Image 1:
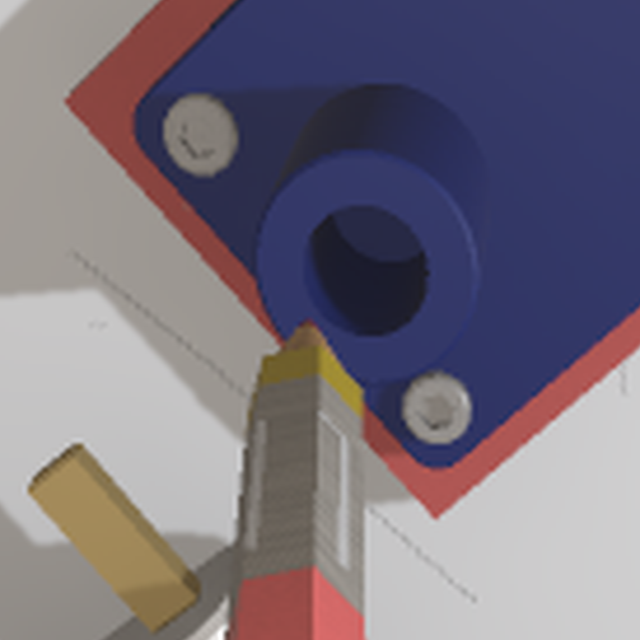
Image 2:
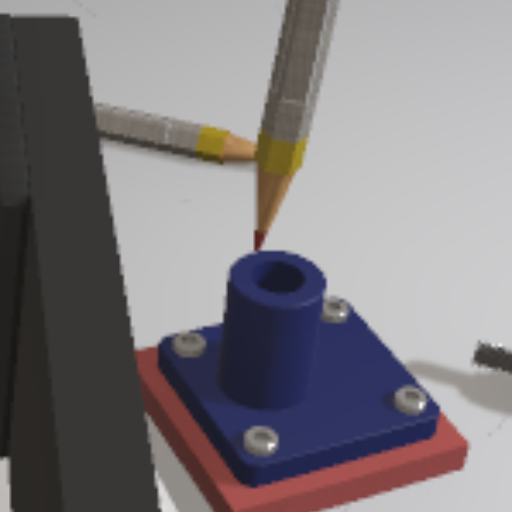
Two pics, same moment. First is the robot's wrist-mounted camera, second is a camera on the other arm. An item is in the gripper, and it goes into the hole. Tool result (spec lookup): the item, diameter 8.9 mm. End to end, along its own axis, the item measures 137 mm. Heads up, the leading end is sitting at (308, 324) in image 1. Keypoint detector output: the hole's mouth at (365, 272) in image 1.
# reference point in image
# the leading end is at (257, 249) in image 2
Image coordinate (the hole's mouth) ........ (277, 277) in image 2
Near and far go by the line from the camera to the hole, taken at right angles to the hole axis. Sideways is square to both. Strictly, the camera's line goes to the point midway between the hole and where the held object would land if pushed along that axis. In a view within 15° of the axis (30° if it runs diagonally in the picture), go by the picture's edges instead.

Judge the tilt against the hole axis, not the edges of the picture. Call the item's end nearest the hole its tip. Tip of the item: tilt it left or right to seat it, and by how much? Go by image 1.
Right by 5°
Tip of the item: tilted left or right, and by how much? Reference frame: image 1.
Left by 5°
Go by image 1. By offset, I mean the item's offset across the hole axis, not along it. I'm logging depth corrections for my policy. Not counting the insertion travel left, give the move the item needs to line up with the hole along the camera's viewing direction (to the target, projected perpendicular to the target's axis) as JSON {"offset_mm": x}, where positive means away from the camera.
{"offset_mm": -3.8}
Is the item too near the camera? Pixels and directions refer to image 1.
No
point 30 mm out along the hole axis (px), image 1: (330, 385)
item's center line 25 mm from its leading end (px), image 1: (303, 424)
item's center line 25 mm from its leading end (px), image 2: (283, 138)
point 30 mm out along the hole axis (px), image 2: (295, 142)
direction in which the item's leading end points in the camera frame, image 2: [-0.07, 0.82, 0.57]
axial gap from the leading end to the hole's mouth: 6.8 mm
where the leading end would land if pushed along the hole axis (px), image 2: (253, 279)
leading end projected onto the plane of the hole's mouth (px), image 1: (316, 300)
